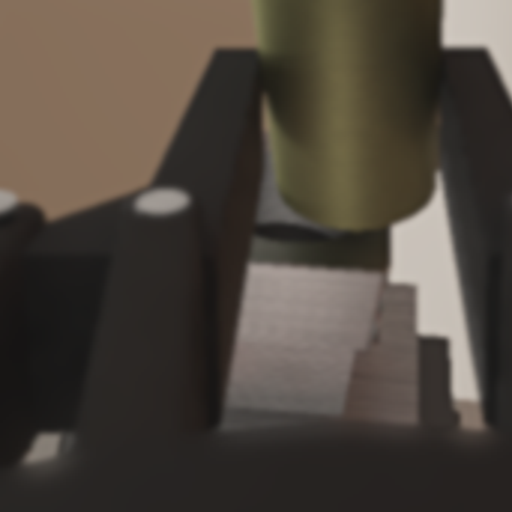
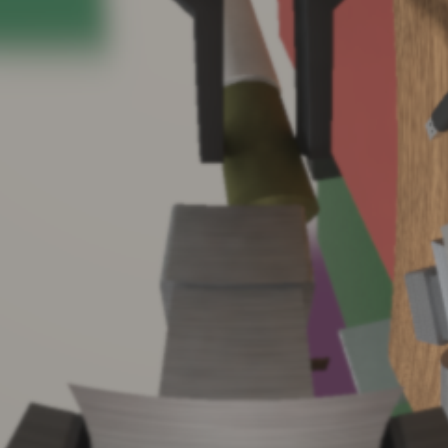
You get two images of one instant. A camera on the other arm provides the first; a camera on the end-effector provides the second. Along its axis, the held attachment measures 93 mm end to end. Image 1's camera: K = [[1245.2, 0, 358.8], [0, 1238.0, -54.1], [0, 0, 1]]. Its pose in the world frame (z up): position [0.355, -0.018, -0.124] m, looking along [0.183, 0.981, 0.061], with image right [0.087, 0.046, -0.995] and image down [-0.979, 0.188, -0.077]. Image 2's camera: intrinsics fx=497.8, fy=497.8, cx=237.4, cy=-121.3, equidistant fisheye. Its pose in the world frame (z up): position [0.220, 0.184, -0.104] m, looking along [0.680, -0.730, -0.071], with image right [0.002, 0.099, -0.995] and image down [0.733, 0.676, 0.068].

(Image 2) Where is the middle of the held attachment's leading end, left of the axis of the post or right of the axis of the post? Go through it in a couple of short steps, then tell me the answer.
Leading end at (237, 234), post at (276, 220)
Gap along the axis ≈ 3.1 mm
Pushed straight on, it lands at (236, 226)
Its miss has a component of 40.4 px left
Scale that way ≈ 4.0 px/mm
Offset = 40.4 / 4.0 = 10.1 mm
Answer: left
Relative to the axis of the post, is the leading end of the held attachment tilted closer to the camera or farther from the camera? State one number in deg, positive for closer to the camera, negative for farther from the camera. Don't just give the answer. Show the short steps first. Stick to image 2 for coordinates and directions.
If it were straight, the held attachment would be seen about 52° from end-on
It's seen about 50° from end-on
Its tail end leans 52 - 50 = 2° closer to the camera, so its leading end points farther from the camera
Answer: -2
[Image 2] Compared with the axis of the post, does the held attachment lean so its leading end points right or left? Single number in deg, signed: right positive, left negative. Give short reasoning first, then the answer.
Leading end at (237, 234)
50 mm back along its center line: (235, 415)
If it were straight, that would be at (269, 415)
The difference has a component of 32.5 px left
At about 5.6 px/mm, that's 32.5 / 5.6 = 5.8 mm
Its tail end leans asin(5.8 / 50) = 7° that way, so its leading end points right
Answer: 7
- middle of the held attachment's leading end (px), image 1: (289, 196)
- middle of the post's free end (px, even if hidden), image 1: (357, 190)
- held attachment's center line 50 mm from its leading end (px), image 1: (273, 350)
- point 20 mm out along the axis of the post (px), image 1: (360, 258)
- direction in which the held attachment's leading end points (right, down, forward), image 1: [0.10, -0.70, -0.71]
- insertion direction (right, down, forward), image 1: [-0.02, -0.68, -0.73]
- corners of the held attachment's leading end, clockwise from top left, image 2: (171, 202), (304, 203), (297, 260), (177, 259)
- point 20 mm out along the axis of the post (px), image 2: (291, 281)
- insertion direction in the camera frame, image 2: [-0.11, -0.18, 0.98]
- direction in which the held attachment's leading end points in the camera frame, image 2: [0.01, -0.15, 0.99]
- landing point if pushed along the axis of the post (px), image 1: (288, 184)
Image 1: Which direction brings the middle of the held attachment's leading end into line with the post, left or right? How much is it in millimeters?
right, 9.9 mm
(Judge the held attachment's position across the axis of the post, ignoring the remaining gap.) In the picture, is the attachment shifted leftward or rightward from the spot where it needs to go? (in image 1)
It's shifted leftward.
